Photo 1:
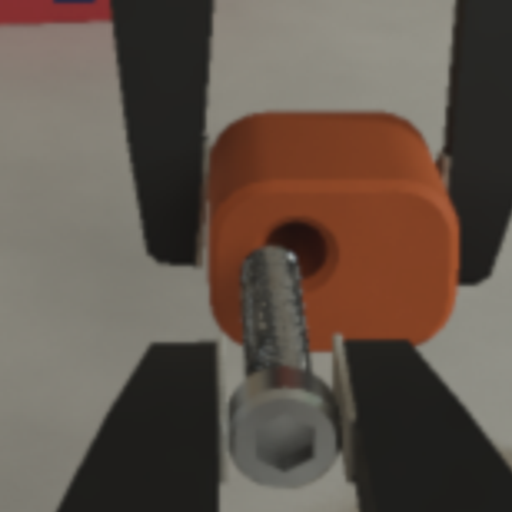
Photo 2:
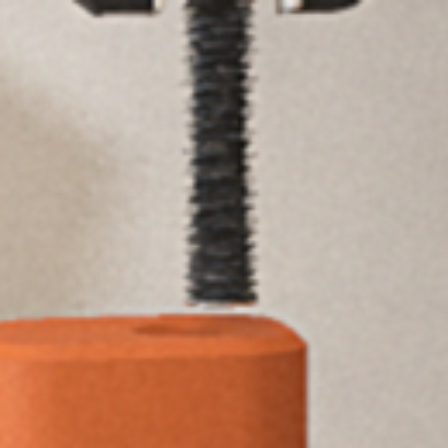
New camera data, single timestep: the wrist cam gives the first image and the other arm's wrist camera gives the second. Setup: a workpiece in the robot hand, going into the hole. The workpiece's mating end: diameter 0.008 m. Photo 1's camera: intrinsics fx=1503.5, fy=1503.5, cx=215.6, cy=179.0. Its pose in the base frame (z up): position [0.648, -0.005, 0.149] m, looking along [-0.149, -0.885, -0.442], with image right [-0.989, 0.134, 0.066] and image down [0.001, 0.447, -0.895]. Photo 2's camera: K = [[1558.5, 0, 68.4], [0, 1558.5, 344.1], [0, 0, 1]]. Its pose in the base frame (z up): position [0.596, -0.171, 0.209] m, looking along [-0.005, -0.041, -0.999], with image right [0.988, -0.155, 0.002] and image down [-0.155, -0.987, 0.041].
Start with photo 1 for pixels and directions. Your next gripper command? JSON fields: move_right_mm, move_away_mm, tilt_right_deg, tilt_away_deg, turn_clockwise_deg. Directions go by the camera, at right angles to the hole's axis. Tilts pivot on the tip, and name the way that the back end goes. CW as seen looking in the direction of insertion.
{"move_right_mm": 3.8, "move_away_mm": -0.9, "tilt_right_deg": 0, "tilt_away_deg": 0, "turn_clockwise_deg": 0}
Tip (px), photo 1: (269, 271)
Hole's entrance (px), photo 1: (295, 255)
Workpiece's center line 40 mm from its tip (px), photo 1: (283, 426)
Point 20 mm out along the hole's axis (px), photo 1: (304, 322)
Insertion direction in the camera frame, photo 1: [-0.01, -0.36, 0.93]
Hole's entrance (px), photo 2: (187, 329)
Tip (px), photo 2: (221, 304)
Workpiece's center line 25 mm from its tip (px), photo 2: (219, 55)
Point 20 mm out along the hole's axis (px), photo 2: (185, 130)
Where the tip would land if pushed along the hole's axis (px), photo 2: (221, 326)
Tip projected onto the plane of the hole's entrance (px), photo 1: (268, 264)
